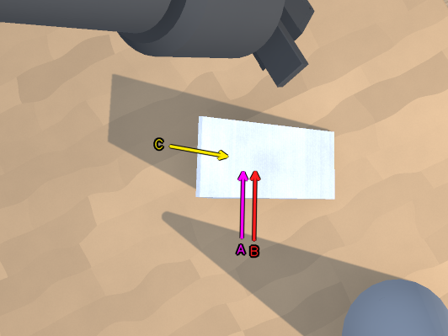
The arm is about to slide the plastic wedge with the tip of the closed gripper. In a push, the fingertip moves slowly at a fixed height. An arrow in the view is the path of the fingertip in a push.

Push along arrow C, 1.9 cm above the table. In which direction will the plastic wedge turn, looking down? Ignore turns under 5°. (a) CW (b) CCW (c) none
c
